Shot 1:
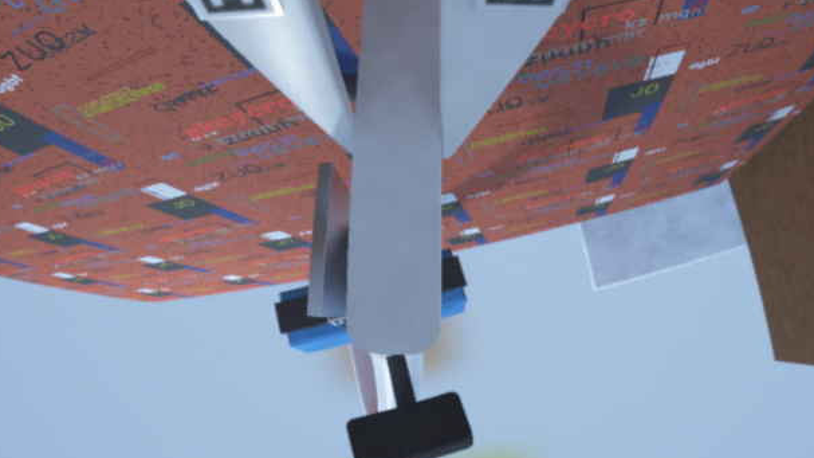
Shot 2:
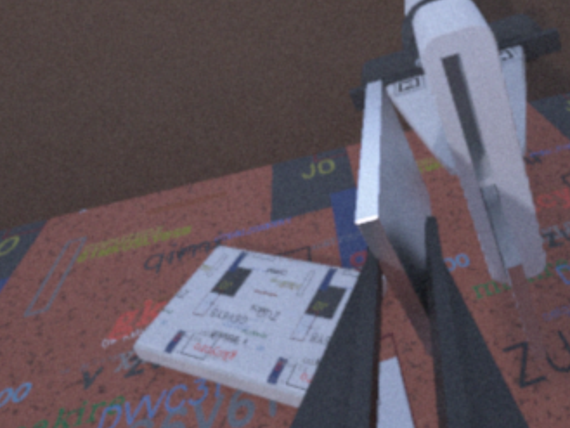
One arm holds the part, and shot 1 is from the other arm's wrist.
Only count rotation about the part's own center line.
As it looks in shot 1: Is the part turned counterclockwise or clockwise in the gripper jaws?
clockwise

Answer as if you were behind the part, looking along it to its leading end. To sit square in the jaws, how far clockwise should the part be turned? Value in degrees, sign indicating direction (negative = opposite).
18

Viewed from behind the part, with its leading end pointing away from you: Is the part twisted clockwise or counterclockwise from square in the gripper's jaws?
counterclockwise

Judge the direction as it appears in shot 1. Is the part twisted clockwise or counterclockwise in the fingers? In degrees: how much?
18° clockwise
